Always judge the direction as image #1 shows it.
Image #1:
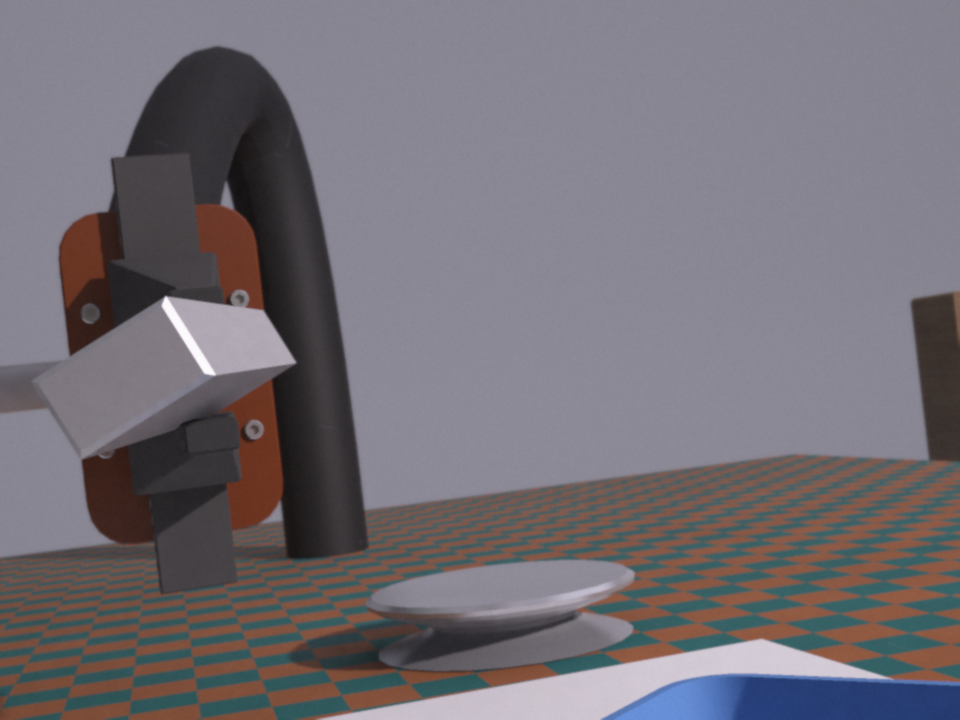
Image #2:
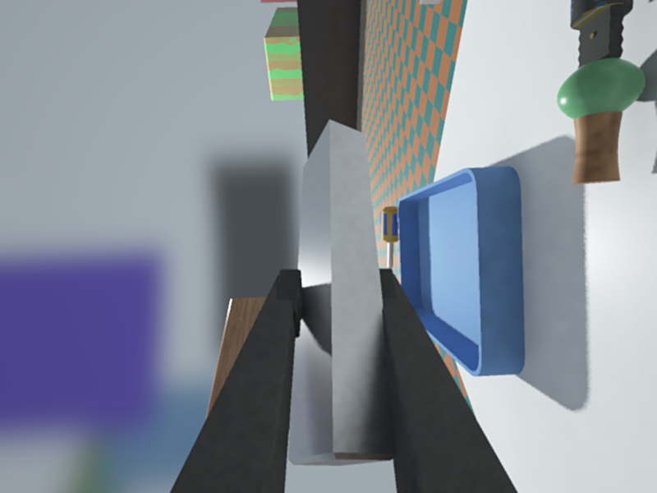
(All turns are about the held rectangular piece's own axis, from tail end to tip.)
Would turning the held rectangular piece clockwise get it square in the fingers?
yes
